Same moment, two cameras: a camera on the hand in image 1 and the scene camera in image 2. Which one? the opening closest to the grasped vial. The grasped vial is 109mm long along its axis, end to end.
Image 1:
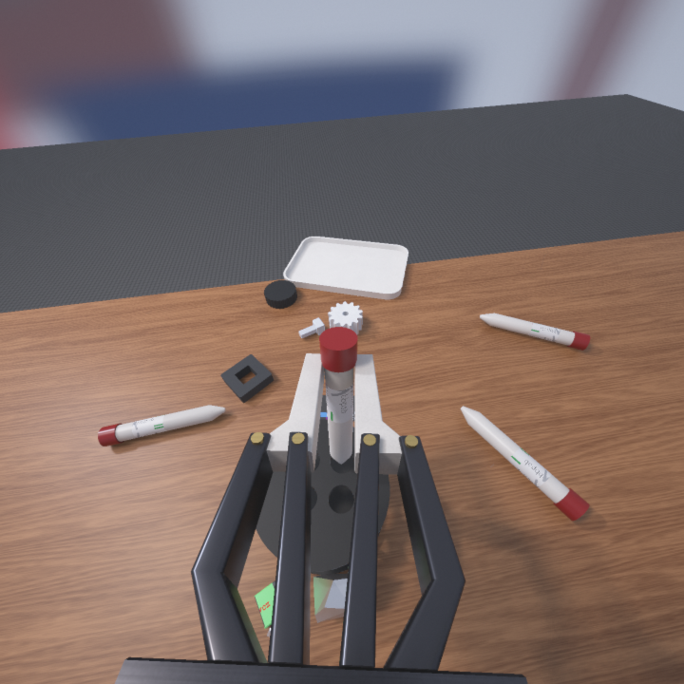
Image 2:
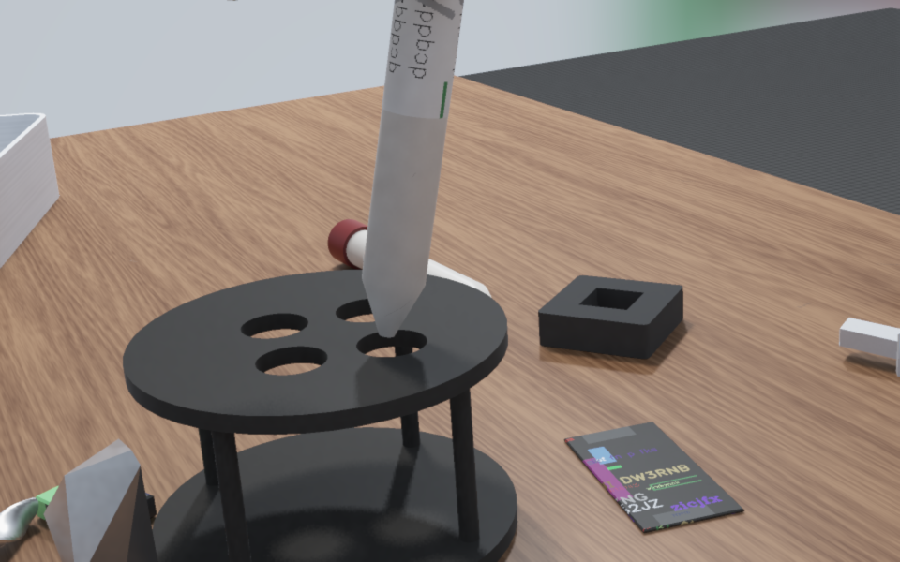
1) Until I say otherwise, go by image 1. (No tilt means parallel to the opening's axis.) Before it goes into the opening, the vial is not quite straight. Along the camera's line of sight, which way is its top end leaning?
Away from the camera

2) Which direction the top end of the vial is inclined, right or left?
It is inclined to the right.

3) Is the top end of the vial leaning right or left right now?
Right

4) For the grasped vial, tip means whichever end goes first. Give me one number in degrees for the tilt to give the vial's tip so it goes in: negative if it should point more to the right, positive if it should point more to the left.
-3°

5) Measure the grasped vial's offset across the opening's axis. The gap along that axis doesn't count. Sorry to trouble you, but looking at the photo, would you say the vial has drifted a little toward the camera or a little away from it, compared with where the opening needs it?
toward
